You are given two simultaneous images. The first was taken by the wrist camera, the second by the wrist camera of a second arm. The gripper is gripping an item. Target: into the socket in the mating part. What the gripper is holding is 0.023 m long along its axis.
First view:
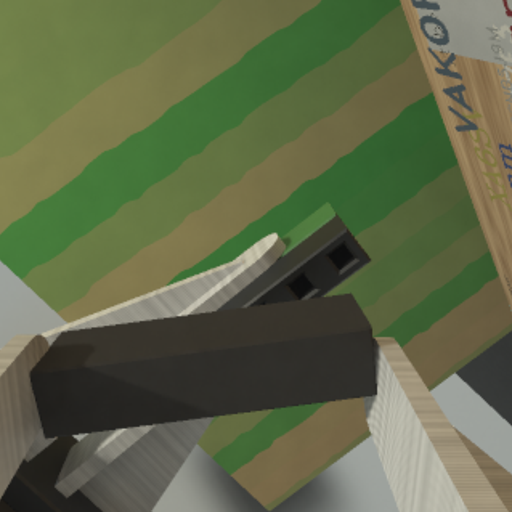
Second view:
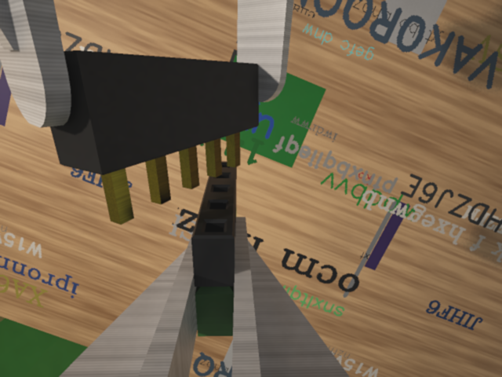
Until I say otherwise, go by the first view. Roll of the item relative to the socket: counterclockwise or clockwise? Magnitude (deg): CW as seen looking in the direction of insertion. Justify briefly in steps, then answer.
Across its leading end, its midline runs from [107, 333] to [322, 305]
Matched to the socket, that would run from [133, 382] to [300, 252]
So it's rolled about 31° clockwise
So: clockwise, 31°

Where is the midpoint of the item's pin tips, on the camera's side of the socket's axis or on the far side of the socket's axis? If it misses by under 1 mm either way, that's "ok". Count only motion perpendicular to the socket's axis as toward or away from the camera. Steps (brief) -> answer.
The first view: leading end at [214, 319], socket at [263, 317]
The second view: leading end at [191, 186], socket at [220, 188]
Let g be the gap along the axis, d the offset away from the first view's camera, and s the offset to the right in the first view
s ≈ -7.8 mm
In the first view it looks -0.2 mm out along the axis: 0.38 g + 0.92 d + 0.1 s = -0.2
In the second view it looks 0.4 mm out along the axis: 0.92 g - 0.28 d + 0.28 s = 0.4
Solving: g = 2.7 mm, d = -0.5 mm
So: ok

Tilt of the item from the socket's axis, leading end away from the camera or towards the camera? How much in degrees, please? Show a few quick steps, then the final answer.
Leading end at [214, 319]
20 mm back along its center line: [206, 374]
If it were straight, that would be at [205, 380]
The difference has a component of 6.4 px towards the camera
At about 7.21 px/mm, that's 6.4 / 7.21 = 0.9 mm
Its back end leans asin(0.9 / 20) = 3° that way, so its leading end points away from the camera
So: away, 3°

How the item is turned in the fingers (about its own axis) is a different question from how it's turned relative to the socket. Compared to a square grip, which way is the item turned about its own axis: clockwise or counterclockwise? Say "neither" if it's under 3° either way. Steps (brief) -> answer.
Across its leading end, its midline runs from [107, 333] to [322, 305]
Square in the fingers, that would run from [105, 318] to [322, 320]
So it's rolled about 9° counterclockwise
So: counterclockwise
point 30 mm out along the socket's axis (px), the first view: [270, 416]
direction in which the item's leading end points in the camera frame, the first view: [-0.02, -0.25, 0.97]
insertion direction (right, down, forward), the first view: [-0.02, -0.29, 0.96]
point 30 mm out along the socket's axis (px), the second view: [217, 35]
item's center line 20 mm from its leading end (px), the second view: [181, 79]
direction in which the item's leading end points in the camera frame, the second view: [0.01, 0.93, 0.36]
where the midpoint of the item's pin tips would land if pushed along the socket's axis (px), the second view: [191, 198]
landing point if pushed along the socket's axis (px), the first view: [215, 313]

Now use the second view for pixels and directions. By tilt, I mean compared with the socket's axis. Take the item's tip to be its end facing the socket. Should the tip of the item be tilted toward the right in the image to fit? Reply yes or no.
no

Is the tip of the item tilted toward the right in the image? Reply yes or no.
yes
